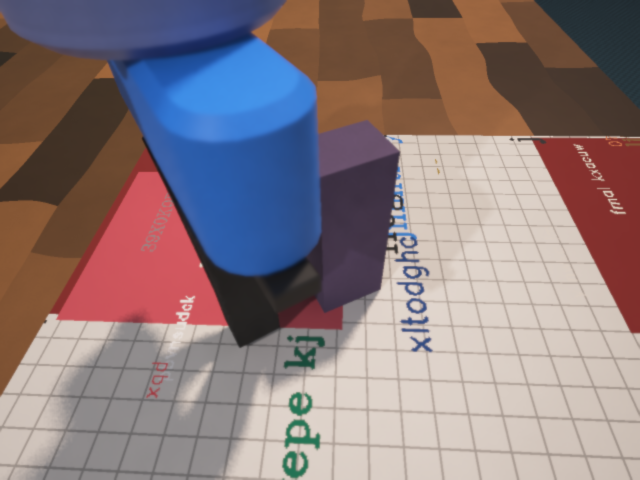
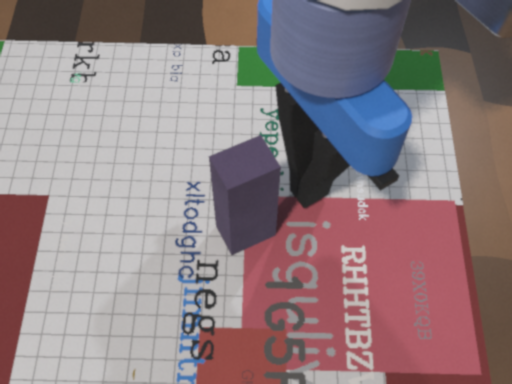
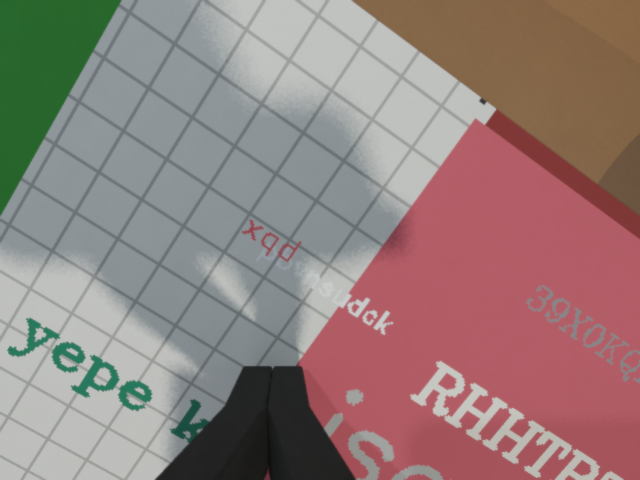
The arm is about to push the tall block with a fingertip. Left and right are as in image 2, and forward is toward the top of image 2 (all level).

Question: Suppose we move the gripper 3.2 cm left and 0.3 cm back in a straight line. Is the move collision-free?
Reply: No
